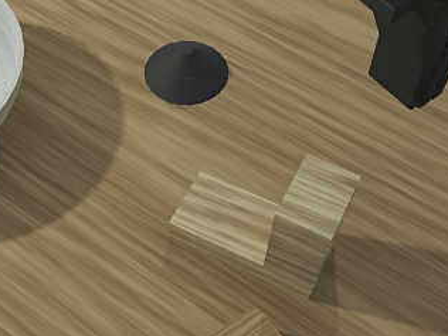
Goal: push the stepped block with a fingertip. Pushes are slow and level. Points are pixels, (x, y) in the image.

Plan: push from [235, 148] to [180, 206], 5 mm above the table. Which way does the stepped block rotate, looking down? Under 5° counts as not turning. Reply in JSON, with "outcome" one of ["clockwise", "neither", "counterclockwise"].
{"outcome": "counterclockwise"}
